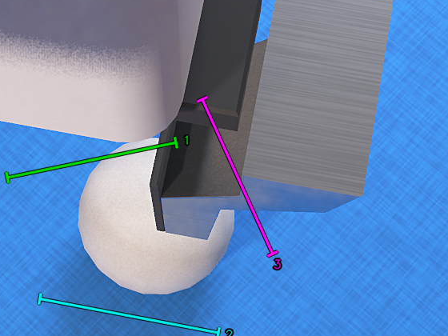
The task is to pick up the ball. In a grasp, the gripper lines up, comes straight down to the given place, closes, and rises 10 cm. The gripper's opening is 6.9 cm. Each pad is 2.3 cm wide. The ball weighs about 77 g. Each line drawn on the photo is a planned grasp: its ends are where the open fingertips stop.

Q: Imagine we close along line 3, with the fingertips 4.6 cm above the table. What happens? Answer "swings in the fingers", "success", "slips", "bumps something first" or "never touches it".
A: slips
